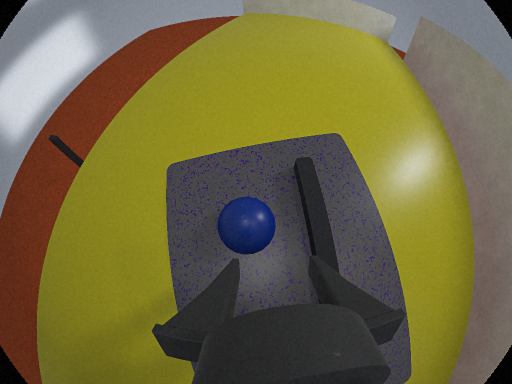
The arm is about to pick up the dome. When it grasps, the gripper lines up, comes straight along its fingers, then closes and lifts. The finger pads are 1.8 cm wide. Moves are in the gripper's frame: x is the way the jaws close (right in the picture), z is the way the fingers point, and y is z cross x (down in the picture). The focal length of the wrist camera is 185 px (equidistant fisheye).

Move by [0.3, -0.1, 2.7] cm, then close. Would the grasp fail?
Yes
